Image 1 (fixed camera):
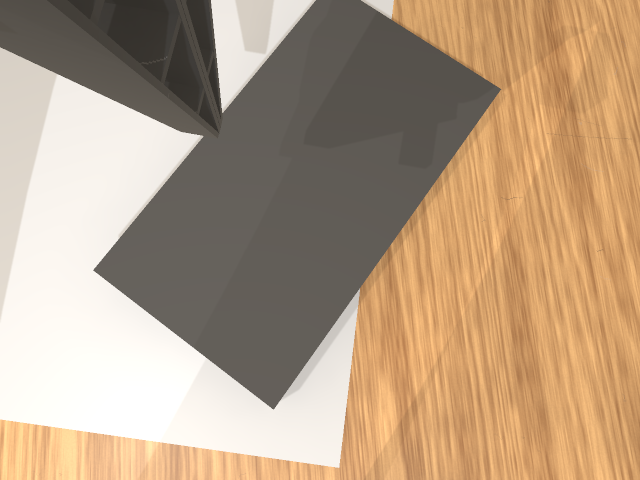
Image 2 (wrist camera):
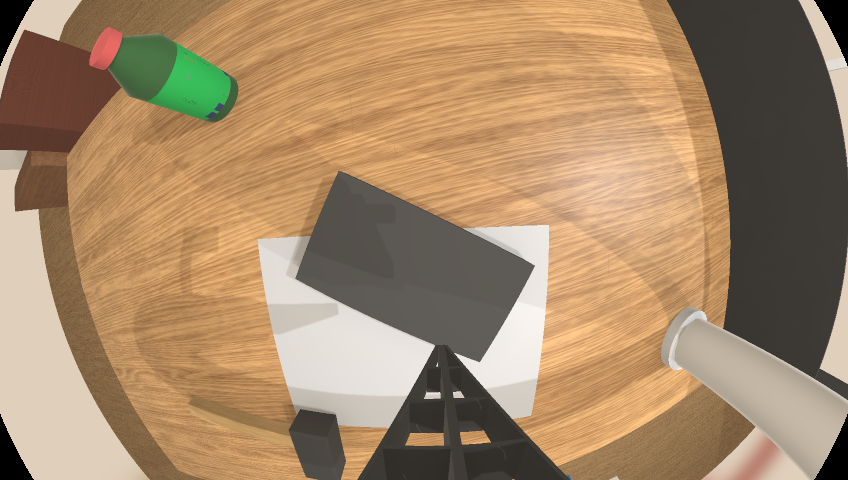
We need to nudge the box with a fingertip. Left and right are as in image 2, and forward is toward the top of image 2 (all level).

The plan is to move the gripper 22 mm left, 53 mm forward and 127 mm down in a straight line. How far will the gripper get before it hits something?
About 91 mm
